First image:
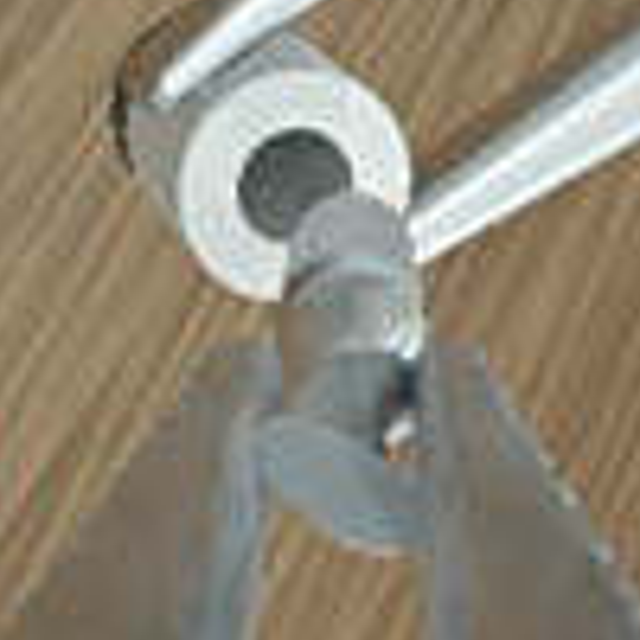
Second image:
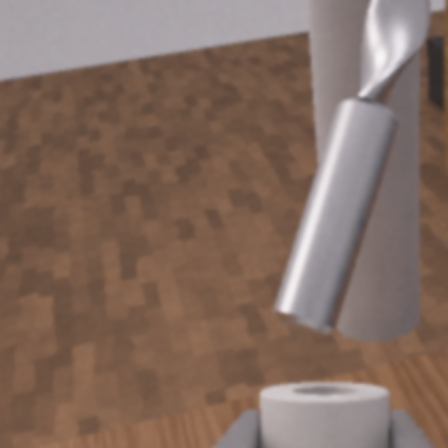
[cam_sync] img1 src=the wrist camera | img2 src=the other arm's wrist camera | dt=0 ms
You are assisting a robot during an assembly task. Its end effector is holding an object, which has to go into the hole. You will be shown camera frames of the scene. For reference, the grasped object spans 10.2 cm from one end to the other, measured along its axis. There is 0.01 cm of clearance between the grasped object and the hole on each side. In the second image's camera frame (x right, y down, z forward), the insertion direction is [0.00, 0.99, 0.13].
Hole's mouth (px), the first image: (295, 187)
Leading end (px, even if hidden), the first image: (353, 252)
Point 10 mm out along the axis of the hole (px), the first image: (322, 213)
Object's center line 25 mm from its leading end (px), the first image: (350, 290)
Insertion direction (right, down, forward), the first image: [-0.30, -0.30, 0.91]
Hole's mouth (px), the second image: (324, 390)
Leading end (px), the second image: (302, 327)
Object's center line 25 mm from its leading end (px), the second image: (339, 208)
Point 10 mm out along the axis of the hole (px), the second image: (324, 340)
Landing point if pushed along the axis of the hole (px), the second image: (302, 390)
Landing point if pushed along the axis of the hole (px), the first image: (318, 218)

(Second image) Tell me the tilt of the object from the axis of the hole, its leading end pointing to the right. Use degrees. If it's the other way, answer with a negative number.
-17.5

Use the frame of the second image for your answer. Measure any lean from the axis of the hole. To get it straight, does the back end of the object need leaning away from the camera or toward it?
Toward the camera

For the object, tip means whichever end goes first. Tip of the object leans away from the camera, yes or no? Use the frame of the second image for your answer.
No

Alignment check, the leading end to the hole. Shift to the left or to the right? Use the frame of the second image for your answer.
Right

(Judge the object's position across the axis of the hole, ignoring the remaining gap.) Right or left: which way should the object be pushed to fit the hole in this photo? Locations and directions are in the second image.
It should be pushed to the right.

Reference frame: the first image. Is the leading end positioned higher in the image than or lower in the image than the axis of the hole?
Lower

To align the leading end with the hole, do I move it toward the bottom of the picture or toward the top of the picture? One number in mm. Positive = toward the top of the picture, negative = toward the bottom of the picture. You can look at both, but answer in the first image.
+4
